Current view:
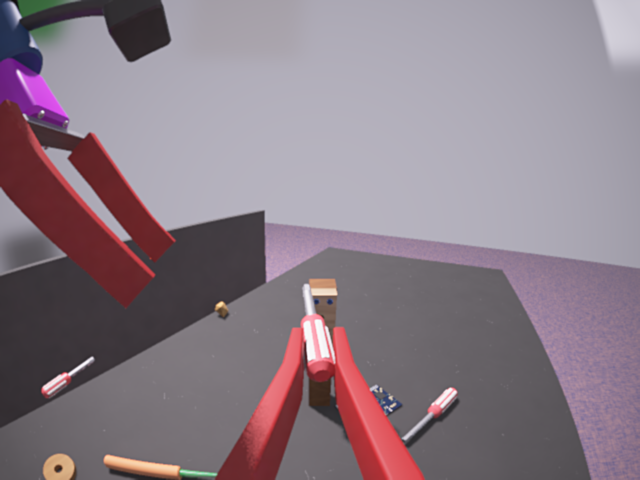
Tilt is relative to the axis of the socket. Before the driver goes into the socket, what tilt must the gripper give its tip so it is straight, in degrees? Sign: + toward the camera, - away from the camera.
-2°

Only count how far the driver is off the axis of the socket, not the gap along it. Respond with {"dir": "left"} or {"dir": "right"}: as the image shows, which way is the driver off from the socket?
{"dir": "left"}

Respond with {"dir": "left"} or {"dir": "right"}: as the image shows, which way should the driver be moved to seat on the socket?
{"dir": "right"}

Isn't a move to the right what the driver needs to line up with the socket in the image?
Yes

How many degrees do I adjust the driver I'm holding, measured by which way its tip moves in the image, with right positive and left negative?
5°

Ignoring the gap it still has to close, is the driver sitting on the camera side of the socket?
Yes
